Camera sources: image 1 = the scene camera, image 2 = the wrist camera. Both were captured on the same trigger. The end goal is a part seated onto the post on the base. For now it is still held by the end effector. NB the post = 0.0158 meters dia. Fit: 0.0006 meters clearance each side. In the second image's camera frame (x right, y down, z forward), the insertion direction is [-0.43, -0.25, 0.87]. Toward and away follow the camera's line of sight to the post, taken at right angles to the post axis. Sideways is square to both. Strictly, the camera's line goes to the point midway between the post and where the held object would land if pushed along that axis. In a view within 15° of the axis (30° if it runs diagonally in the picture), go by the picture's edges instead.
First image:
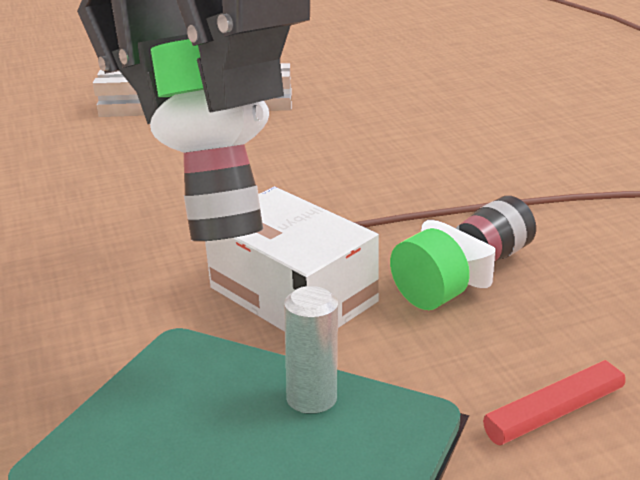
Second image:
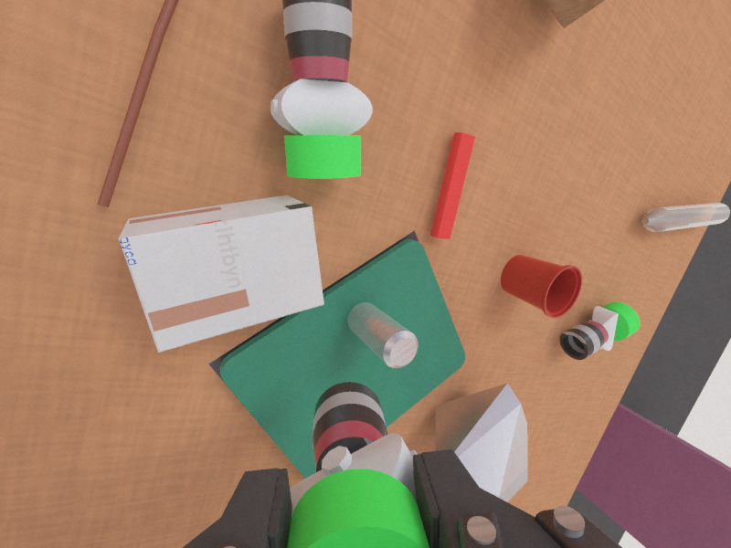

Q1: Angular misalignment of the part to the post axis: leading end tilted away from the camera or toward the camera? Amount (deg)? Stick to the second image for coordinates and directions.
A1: 17° away
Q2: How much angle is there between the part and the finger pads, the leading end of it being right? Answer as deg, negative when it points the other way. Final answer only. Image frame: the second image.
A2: 0
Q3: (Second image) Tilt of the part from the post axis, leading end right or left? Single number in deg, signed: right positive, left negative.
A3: 13
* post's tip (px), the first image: [311, 296]
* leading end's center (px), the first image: [227, 234]
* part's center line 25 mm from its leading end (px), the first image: [214, 152]
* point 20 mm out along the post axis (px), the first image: [311, 235]
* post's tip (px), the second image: [403, 351]
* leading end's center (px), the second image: [348, 412]
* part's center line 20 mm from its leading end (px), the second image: [351, 453]
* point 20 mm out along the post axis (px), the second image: [434, 378]
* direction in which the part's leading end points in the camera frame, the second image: [-0.09, -0.17, 0.98]
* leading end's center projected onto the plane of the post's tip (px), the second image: [335, 393]
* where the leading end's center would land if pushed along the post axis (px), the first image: [229, 269]
